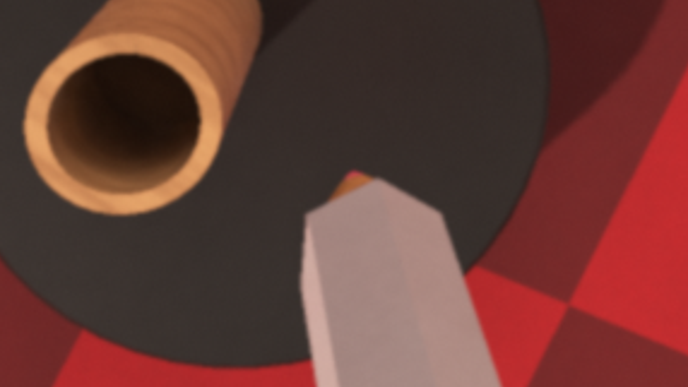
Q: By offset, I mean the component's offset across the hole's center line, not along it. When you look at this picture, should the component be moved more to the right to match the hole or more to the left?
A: left
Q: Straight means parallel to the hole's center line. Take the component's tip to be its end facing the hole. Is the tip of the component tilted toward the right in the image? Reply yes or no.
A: no
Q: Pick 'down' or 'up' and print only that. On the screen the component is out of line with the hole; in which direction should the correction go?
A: up
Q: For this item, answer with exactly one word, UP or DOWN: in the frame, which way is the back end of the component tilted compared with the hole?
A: DOWN
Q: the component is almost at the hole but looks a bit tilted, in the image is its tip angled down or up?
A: its tip is angled up.
